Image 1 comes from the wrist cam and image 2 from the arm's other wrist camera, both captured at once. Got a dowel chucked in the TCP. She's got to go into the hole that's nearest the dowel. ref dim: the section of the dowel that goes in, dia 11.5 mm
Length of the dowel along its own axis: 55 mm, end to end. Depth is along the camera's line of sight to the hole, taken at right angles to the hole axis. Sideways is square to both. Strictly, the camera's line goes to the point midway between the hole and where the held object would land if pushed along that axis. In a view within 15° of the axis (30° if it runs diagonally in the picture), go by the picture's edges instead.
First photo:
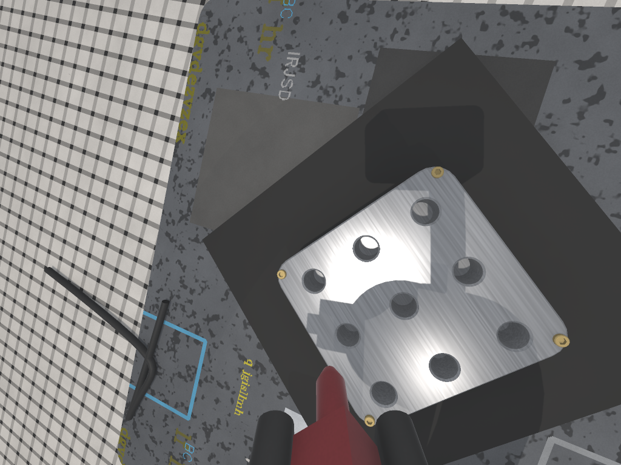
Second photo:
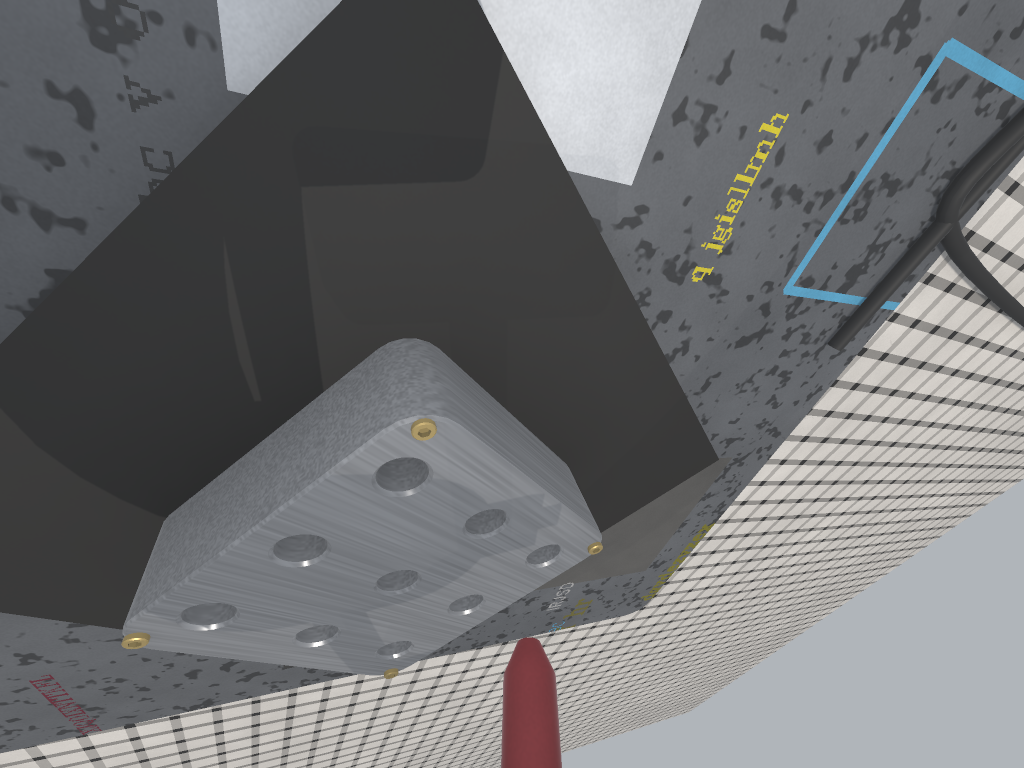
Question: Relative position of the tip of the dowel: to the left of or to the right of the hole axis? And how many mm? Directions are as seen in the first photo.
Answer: Left, 2 mm
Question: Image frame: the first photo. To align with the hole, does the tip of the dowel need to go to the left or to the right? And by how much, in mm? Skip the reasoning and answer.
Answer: Right, 2 mm
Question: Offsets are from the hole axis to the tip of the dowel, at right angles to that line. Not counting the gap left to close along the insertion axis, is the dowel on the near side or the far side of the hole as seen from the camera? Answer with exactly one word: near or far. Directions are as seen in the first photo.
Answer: far
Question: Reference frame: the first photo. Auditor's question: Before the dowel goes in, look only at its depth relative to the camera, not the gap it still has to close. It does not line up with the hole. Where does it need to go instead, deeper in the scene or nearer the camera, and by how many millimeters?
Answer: Nearer the camera, 2 mm
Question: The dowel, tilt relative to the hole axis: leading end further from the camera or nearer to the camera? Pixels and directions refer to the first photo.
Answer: Nearer
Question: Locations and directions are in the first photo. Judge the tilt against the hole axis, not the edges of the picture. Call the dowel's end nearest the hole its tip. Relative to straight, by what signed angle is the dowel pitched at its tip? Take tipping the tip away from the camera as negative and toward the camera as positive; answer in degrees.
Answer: +3°
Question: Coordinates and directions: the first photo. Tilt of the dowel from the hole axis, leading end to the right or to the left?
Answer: Left
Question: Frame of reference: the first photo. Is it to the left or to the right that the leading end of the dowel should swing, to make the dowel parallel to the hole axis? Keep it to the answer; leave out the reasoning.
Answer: Right
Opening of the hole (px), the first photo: (347, 336)
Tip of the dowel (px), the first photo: (329, 371)
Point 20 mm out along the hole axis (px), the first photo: (340, 354)
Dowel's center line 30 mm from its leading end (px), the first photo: (335, 442)
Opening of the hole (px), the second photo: (486, 524)
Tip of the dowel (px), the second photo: (528, 643)
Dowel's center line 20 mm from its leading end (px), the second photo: (531, 751)
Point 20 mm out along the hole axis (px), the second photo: (504, 591)
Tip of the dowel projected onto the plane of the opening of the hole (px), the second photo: (493, 520)
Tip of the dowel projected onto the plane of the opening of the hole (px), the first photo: (343, 337)
